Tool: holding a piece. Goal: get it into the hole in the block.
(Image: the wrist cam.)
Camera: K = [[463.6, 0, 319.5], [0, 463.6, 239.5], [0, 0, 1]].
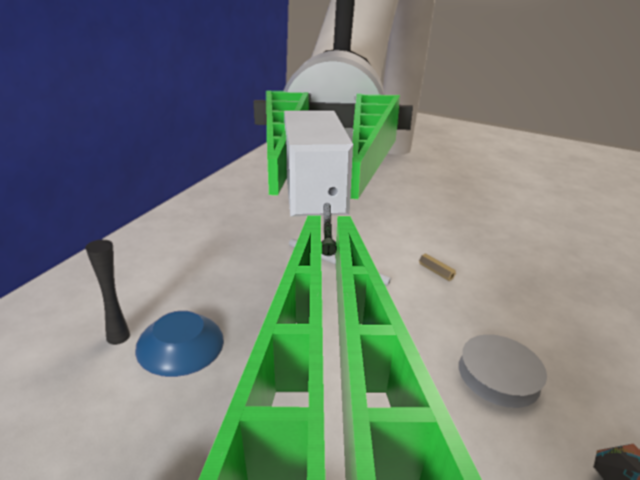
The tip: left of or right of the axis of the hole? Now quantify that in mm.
Left, 4.0 mm
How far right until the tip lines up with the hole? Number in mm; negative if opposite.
+4.0
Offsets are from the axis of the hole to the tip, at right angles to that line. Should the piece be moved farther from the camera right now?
Yes
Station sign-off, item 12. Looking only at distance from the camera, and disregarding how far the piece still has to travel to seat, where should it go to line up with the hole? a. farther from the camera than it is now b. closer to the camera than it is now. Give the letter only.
a
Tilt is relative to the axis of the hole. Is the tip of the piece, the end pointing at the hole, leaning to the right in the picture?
Yes
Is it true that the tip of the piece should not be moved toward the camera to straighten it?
Yes
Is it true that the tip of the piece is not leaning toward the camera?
No
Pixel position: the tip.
(326, 205)
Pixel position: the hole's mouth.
(333, 191)
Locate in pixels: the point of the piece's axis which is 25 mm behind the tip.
(328, 245)
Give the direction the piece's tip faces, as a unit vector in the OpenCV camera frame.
[-0.01, -0.60, 0.80]
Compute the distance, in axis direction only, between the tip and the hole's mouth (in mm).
26.3 mm
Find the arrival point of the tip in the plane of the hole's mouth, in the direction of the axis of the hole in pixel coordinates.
(320, 180)
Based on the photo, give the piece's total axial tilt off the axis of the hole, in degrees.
10 degrees
